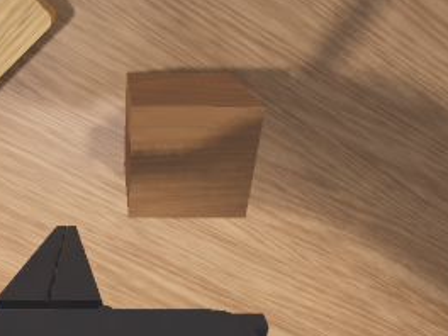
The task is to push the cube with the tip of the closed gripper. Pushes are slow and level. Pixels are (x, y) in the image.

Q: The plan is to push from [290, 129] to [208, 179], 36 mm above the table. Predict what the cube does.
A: It slides, and turns clockwise by about 25° (seen from above).
